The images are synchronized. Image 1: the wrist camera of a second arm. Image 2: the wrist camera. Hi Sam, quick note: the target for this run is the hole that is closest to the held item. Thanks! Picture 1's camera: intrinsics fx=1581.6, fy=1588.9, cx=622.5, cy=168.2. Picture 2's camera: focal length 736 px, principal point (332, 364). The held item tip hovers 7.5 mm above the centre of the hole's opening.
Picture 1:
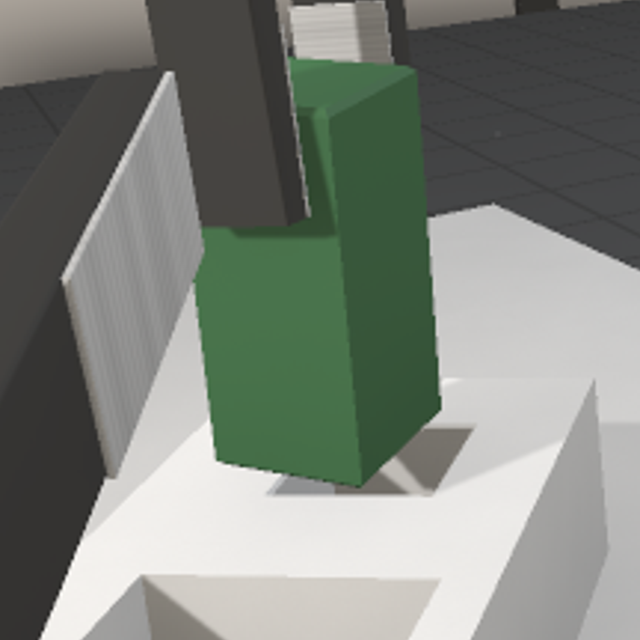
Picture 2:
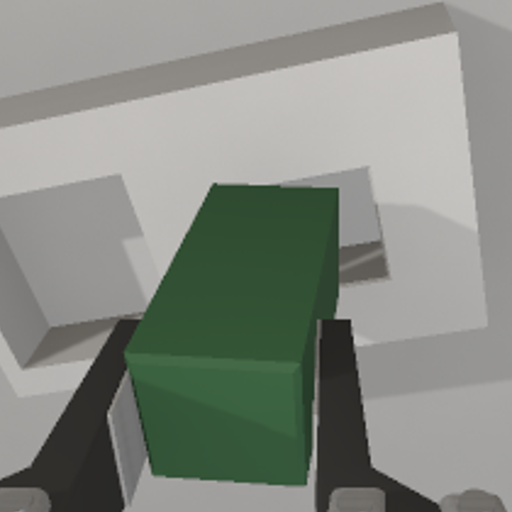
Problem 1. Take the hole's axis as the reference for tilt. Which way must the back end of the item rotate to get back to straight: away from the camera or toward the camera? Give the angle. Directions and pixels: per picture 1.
Away from the camera, 5°

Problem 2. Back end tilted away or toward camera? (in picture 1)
toward

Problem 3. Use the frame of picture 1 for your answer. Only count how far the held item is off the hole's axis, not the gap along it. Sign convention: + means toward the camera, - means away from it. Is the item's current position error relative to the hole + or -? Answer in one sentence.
The error is +.

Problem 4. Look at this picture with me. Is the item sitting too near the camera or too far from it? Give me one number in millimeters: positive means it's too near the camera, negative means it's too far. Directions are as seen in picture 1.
+7 mm

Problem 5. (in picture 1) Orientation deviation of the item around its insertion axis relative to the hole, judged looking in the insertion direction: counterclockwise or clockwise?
clockwise

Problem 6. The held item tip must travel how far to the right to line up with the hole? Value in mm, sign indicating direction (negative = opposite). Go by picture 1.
+7

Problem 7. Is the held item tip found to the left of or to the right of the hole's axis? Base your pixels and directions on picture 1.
Left
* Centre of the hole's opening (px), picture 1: (375, 458)
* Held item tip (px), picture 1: (332, 440)
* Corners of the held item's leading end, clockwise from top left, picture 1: (226, 464), (307, 397), (433, 417), (360, 488)
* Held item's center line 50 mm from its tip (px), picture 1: (306, 174)
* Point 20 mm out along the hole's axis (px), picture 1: (363, 356)
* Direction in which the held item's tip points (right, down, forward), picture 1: [0.03, 0.95, 0.32]
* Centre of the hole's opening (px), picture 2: (320, 236)
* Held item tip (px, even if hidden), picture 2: (279, 239)
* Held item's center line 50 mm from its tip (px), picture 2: (238, 369)
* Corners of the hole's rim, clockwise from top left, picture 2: (248, 191), (367, 169), (387, 277), (278, 296)
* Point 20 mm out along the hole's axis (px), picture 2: (315, 273)
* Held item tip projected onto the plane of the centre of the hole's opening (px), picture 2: (282, 226)
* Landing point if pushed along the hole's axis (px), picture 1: (337, 478)

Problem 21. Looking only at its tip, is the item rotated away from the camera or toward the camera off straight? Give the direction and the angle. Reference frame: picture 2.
Toward the camera, 4°

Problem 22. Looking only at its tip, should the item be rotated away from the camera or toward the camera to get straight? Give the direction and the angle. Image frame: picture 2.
Away from the camera, 4°

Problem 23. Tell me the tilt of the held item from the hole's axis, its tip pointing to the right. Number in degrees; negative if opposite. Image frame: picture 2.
+3
